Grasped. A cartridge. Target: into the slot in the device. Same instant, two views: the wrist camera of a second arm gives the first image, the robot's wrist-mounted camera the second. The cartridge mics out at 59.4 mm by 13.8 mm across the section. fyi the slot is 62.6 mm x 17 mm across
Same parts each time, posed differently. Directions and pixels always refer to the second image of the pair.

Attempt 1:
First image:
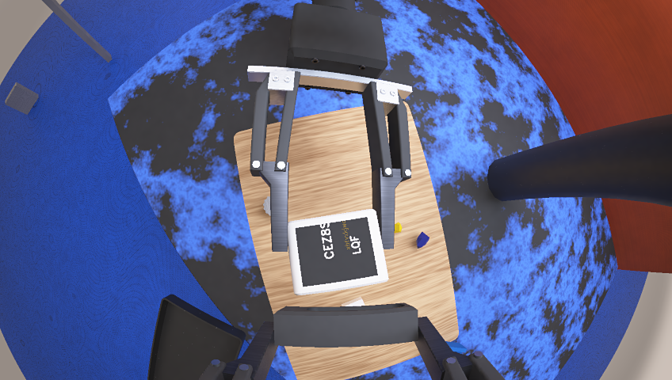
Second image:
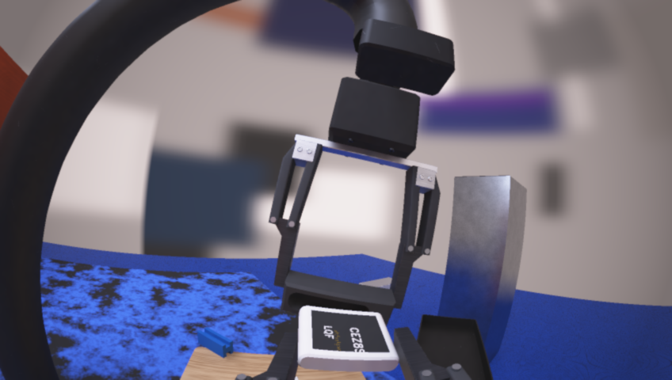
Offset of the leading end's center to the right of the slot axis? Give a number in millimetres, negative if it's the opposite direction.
9
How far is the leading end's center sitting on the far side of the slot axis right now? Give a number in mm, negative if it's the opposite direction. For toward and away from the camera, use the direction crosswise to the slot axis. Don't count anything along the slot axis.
-3
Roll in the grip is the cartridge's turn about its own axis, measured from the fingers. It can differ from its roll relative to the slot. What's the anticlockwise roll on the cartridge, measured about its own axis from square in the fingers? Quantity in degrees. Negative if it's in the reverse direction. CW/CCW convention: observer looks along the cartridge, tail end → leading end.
-14.9

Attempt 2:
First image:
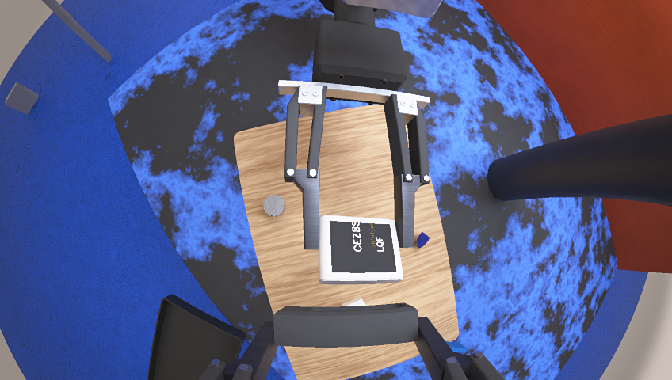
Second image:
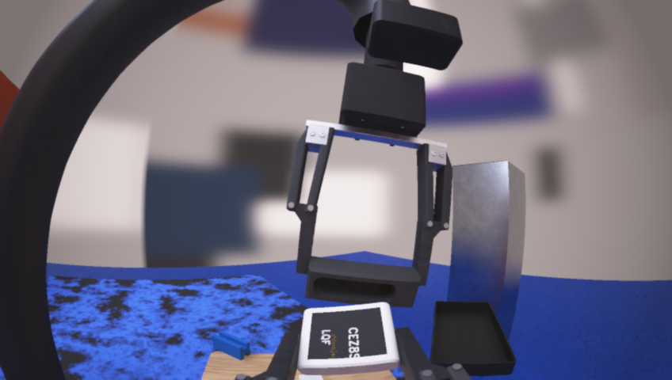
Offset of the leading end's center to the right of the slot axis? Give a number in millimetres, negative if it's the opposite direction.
-7
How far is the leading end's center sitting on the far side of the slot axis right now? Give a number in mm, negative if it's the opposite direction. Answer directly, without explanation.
6
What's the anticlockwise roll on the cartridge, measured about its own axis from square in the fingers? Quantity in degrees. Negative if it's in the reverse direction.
5.1

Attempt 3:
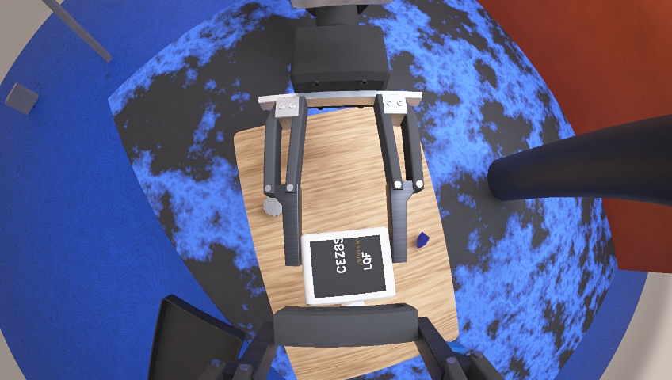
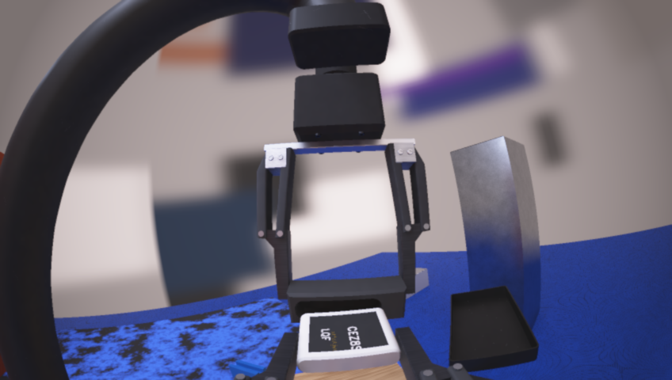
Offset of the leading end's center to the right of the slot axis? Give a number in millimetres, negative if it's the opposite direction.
3
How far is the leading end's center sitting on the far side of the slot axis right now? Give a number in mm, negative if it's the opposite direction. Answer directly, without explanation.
5
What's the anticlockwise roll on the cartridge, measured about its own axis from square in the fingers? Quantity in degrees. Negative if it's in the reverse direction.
0.0

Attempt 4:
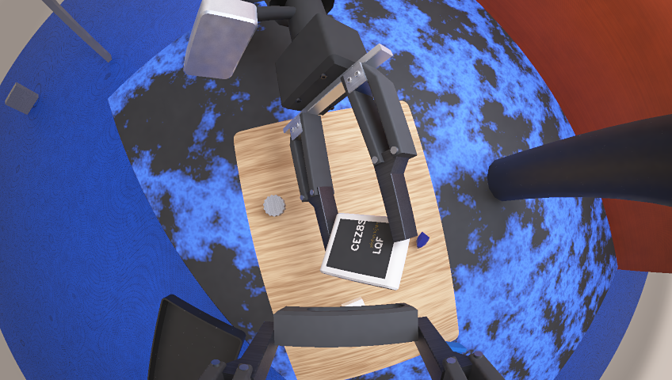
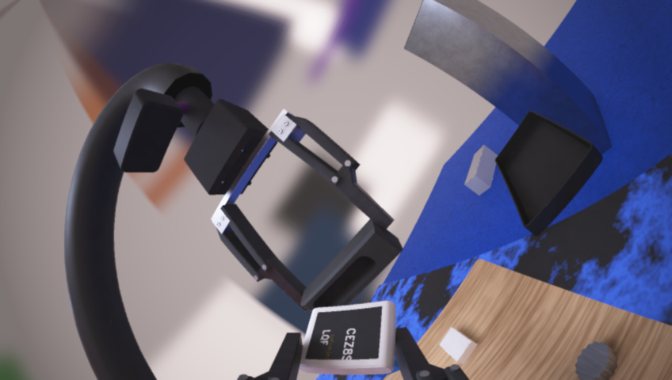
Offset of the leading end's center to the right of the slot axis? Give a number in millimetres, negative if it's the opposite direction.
7
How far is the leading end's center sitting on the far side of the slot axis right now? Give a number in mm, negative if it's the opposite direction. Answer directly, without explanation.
7
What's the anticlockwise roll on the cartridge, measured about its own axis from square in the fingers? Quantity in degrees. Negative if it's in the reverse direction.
19.8

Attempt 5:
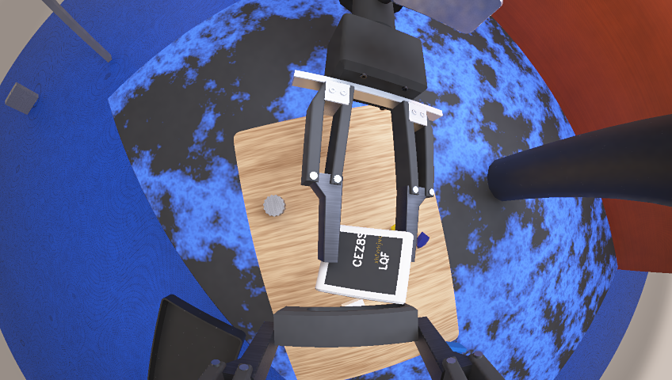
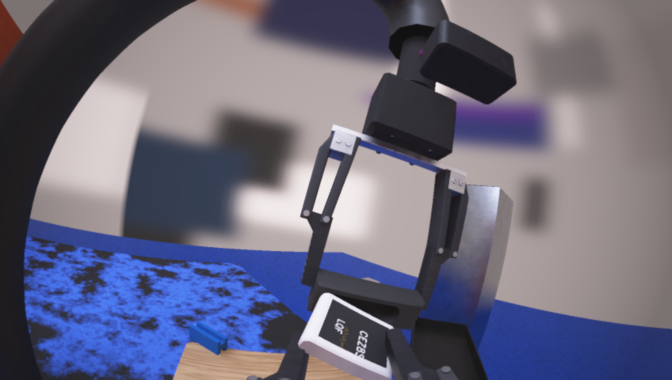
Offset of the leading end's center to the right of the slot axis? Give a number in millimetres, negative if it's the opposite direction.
-3
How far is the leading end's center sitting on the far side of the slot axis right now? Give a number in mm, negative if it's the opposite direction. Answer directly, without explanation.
1
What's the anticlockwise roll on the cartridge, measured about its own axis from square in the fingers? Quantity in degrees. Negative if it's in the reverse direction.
-31.6

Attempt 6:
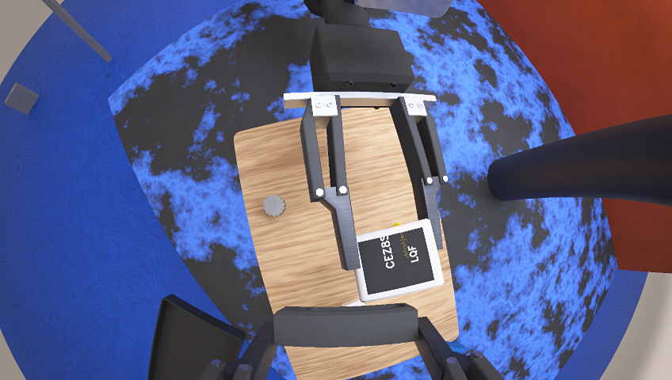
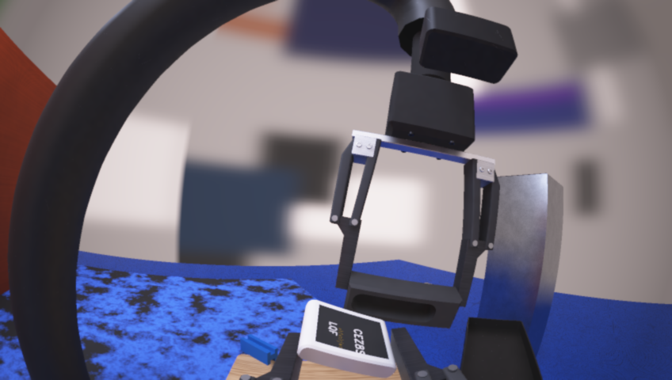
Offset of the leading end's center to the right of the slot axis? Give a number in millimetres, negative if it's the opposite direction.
-34
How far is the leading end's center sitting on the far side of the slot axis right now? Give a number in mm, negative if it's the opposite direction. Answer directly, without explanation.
4
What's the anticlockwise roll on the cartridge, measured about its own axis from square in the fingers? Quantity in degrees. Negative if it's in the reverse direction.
-24.9
